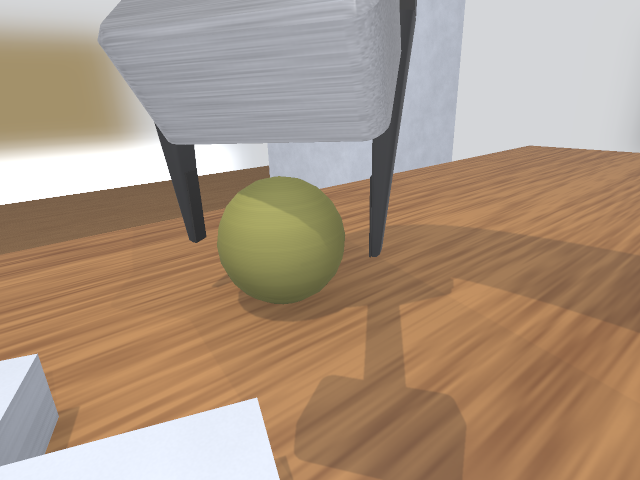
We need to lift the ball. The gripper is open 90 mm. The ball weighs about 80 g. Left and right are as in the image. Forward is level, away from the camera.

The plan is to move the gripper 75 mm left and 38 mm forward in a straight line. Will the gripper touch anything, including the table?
Yes.
